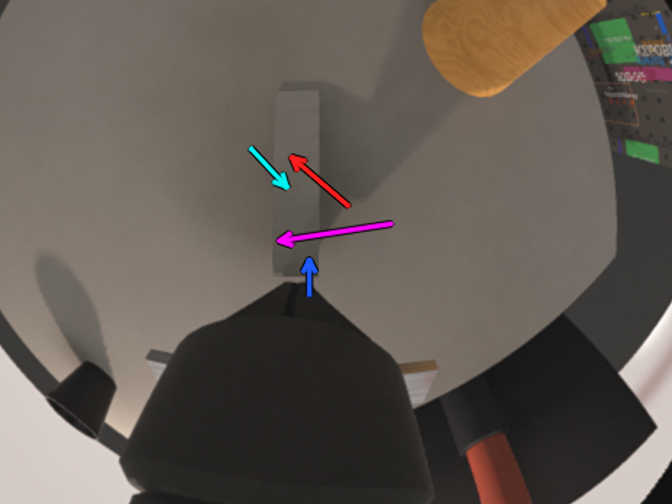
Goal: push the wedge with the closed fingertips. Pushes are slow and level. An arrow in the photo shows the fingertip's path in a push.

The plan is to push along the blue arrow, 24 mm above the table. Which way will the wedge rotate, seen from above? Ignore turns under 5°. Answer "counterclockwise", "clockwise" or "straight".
straight
